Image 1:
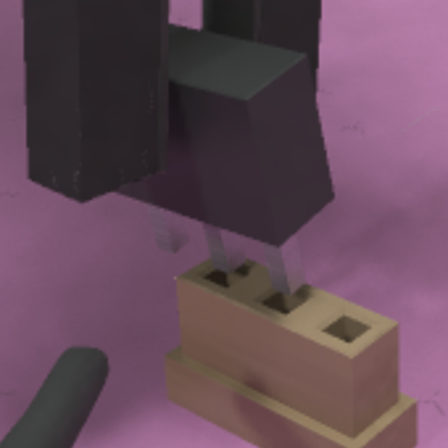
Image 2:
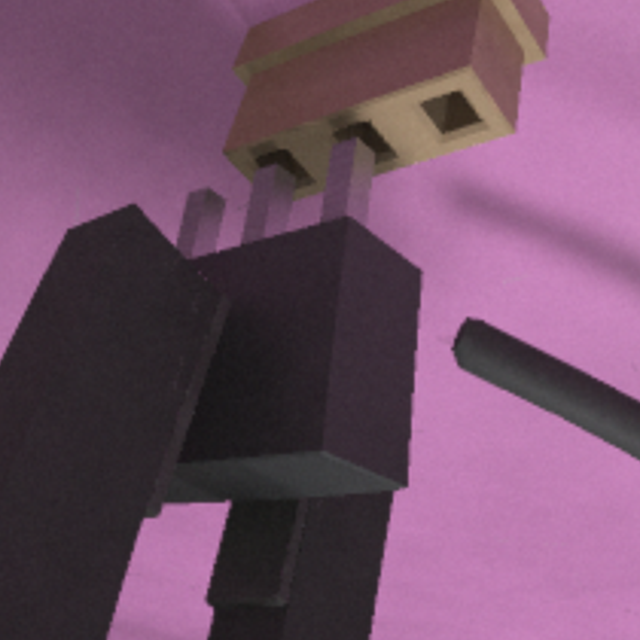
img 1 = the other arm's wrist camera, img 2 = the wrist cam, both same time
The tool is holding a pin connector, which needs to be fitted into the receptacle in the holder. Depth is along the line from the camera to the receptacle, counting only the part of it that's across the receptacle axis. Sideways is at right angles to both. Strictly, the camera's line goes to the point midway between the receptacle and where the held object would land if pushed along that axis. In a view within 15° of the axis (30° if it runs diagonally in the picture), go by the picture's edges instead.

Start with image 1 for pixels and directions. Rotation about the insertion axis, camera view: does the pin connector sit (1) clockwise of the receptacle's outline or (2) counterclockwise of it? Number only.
2
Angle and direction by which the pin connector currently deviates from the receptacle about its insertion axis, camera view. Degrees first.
2° counterclockwise
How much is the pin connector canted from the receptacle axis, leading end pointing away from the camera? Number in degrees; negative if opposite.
5
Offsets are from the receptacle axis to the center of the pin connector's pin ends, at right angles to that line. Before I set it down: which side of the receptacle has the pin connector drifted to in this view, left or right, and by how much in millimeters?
Left, 8.0 millimeters
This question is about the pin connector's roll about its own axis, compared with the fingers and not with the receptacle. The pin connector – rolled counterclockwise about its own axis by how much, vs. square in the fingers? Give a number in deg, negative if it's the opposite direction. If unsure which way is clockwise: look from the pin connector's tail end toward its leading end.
0
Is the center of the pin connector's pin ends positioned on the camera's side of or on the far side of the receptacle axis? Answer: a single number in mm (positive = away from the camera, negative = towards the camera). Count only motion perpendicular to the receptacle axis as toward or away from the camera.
8.8
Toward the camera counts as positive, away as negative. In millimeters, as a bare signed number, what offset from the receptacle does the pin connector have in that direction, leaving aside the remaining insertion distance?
-8.8
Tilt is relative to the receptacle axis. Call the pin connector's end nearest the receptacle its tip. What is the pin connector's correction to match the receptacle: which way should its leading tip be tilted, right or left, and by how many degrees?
Left, 8 degrees
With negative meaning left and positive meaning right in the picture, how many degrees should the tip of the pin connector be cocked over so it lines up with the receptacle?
-8°
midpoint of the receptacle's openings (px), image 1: x=284, y=297
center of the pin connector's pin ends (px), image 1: x=229, y=264
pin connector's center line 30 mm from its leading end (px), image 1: x=188, y=98
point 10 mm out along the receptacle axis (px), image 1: x=281, y=239
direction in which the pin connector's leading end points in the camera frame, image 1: [0.13, 0.86, 0.50]
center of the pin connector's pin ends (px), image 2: x=275, y=174
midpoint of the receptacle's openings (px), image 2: x=360, y=145
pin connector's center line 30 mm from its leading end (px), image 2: x=235, y=413
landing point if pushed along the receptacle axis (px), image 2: x=278, y=167
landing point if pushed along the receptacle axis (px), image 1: x=230, y=270
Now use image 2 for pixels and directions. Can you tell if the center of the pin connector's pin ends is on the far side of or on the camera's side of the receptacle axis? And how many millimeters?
far side, 8.0 mm
